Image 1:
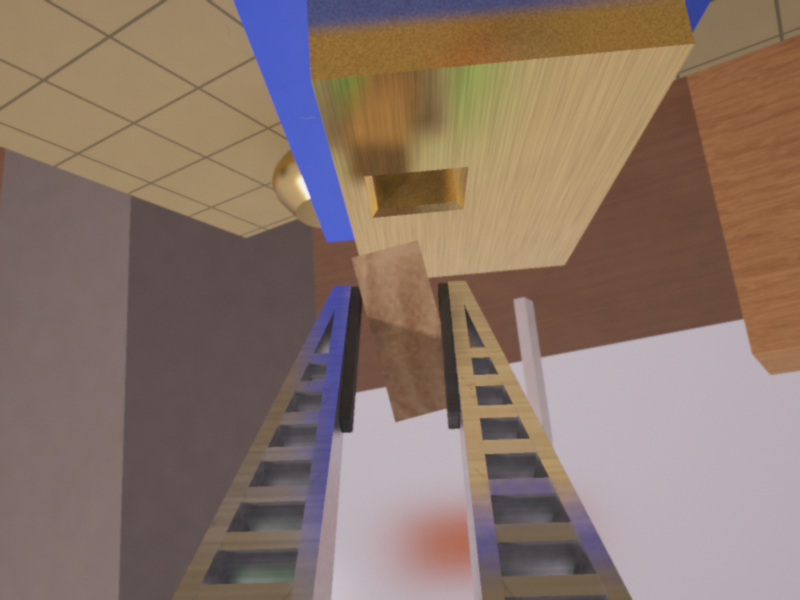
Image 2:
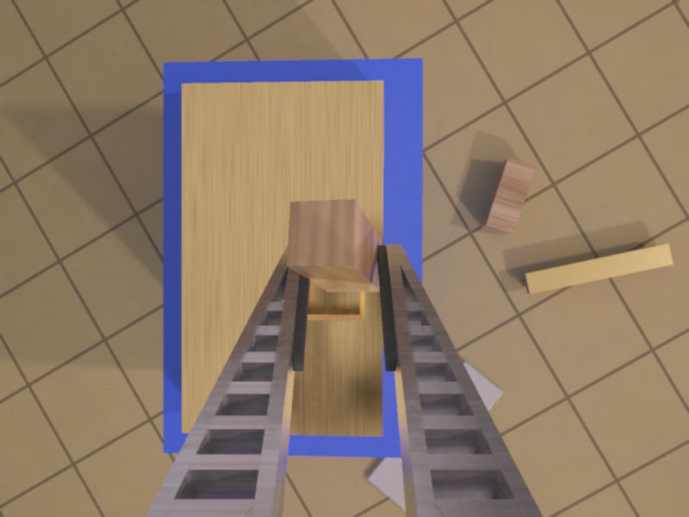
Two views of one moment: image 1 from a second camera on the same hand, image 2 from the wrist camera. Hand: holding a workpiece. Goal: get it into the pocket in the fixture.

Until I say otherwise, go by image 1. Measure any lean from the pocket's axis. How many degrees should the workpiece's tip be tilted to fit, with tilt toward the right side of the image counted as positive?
10°
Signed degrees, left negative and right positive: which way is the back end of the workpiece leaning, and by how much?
+10°
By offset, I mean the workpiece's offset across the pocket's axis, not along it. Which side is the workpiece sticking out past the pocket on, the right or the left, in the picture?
left
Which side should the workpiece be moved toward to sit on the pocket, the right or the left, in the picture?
right
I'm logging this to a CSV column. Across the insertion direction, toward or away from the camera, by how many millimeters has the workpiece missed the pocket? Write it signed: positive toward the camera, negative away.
-6
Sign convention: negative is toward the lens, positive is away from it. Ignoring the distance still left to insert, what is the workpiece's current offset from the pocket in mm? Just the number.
6
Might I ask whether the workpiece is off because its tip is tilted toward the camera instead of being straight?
Yes
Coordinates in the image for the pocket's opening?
[417, 194]
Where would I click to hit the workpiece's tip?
[385, 253]
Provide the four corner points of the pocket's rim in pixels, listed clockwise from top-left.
[372, 179], [461, 170], [457, 207], [378, 214]
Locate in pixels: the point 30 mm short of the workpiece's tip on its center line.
[421, 387]
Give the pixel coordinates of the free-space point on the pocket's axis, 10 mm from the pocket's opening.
[421, 237]
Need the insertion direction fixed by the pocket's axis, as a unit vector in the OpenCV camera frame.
[-0.08, -0.96, 0.28]
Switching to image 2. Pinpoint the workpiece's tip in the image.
[354, 265]
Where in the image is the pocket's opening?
[328, 283]
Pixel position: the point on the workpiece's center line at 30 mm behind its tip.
[326, 238]
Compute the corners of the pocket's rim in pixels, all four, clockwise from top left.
[297, 252], [359, 252], [359, 315], [297, 314]
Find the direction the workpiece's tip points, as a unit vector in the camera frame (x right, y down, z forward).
[0.22, 0.21, 0.95]
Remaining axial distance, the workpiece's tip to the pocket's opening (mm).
11 mm
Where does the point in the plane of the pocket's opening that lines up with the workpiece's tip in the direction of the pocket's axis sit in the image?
[356, 264]
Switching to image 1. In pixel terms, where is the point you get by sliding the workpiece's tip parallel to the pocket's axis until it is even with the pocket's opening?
[381, 208]
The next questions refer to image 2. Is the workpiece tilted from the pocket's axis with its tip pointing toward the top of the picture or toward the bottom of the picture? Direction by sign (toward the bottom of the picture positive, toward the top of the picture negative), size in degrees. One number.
12
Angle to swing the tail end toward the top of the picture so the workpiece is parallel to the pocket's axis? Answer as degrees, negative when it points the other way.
-12
